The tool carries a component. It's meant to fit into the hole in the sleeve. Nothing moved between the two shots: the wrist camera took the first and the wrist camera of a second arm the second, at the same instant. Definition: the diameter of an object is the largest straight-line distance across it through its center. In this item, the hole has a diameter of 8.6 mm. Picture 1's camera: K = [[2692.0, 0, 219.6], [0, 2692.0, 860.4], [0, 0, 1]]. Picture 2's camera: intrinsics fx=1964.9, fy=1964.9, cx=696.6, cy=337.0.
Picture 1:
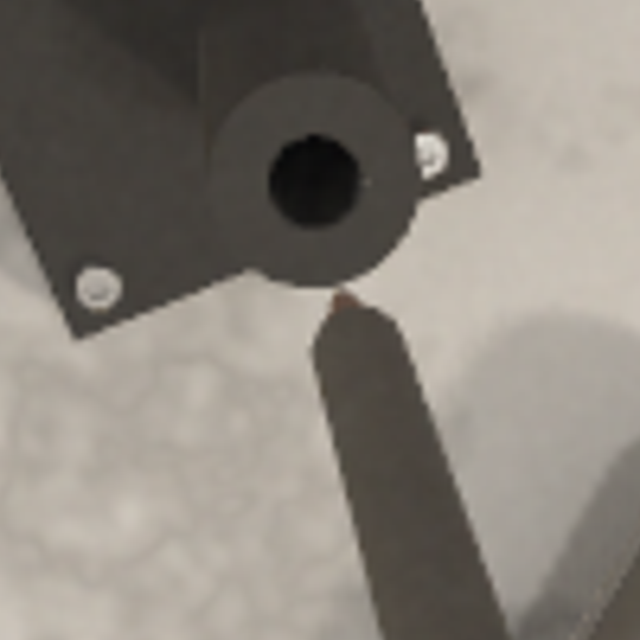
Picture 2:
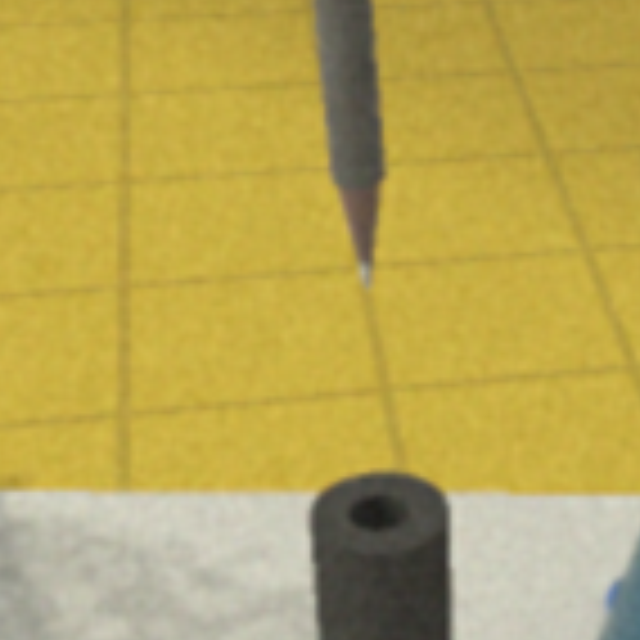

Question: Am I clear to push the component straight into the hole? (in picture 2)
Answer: Yes. It's lined up and straight, so slide it straight in.
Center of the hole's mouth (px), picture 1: (314, 182)
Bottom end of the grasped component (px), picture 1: (339, 289)
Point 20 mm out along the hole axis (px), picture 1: (326, 236)
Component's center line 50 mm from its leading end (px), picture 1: (407, 511)
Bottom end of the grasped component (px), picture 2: (368, 286)
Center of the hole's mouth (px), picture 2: (379, 511)
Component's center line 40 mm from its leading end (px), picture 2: (343, 6)
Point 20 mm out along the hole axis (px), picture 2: (373, 394)
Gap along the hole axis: 37.4 mm
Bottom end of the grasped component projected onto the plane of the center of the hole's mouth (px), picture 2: (379, 511)
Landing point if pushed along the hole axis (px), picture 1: (314, 181)
